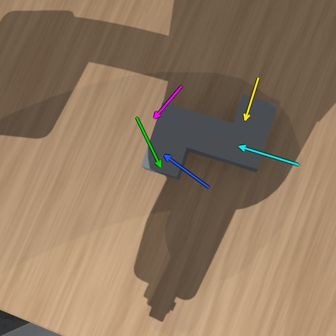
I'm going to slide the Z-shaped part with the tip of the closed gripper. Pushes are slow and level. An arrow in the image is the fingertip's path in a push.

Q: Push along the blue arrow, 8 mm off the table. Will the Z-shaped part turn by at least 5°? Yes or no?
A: Yes
